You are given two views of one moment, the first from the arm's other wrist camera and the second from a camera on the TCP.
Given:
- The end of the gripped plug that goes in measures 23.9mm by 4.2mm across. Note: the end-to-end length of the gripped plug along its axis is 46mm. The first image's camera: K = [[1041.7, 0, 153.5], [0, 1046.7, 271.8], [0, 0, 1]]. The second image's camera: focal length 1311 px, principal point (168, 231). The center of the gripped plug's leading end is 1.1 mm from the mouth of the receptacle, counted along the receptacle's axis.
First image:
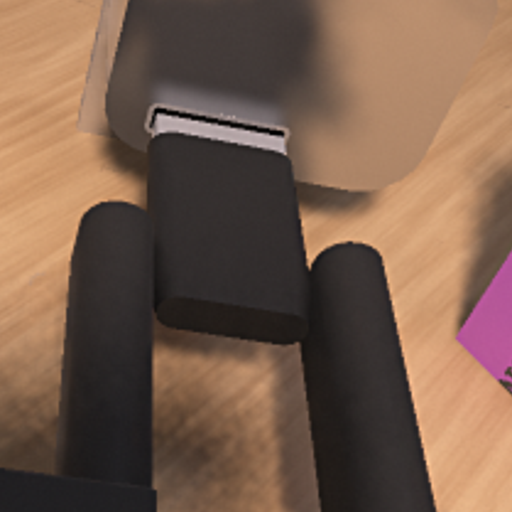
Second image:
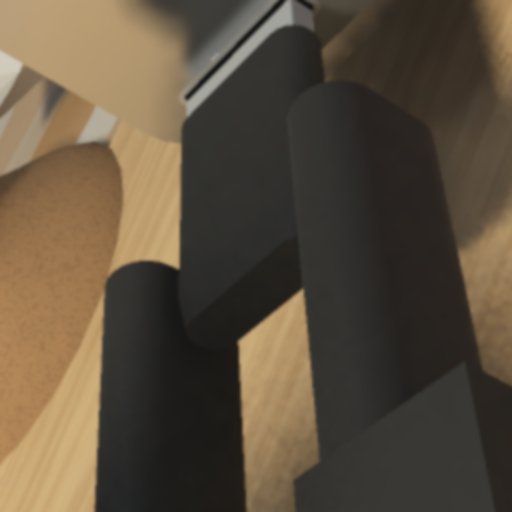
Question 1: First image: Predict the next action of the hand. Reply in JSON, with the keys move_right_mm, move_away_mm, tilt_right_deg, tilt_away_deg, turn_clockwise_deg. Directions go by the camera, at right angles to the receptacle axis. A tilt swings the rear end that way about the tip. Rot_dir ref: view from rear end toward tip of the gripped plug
{"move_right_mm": -0.1, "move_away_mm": -0.1, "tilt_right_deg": 0, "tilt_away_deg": 0, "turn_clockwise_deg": 0}
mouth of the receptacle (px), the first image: (217, 130)
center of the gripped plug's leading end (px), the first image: (218, 134)
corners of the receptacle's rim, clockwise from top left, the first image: (155, 106), (285, 131), (277, 152), (148, 128)
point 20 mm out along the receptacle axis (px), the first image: (223, 201)
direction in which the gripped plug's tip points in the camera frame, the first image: [0.00, -0.70, 0.71]
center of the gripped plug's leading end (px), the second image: (247, 58)
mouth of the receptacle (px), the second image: (247, 53)
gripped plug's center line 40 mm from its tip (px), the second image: (256, 257)
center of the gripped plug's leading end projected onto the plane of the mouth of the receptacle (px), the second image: (247, 53)
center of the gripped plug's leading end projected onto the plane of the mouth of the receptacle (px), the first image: (217, 130)
